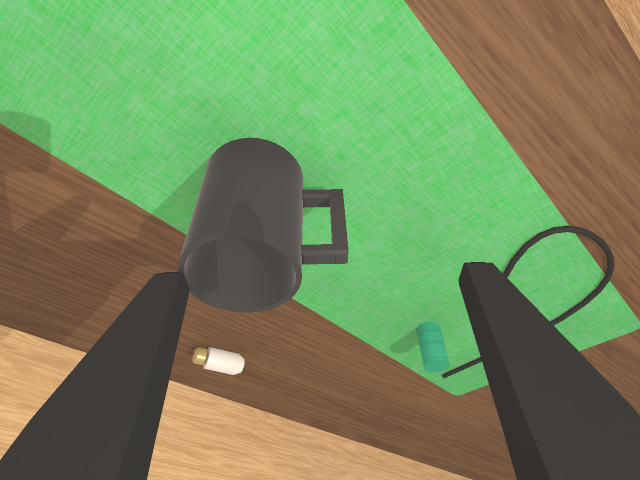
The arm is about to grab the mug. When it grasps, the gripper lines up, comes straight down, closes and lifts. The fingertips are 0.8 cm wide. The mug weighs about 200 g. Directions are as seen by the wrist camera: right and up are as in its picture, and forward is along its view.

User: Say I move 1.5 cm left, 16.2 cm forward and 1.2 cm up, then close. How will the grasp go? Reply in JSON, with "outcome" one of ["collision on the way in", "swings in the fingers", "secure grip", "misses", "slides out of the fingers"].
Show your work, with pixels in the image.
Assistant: Open fingertips: [244, 236] and [351, 233]
Their height above the table: 5.9 cm
Way in: clear.
The fingers overlap it by 3.3 cm from their tips.
Width at the pads: 3.1 cm
Once gripped, the pads press on it about 5° from head-on.
Weight: about 200 g
Center of mass: [259, 216], 3.8 cm horizontally from the middle of where it's gripped
The pads can hold that.
Answer: {"outcome": "secure grip"}
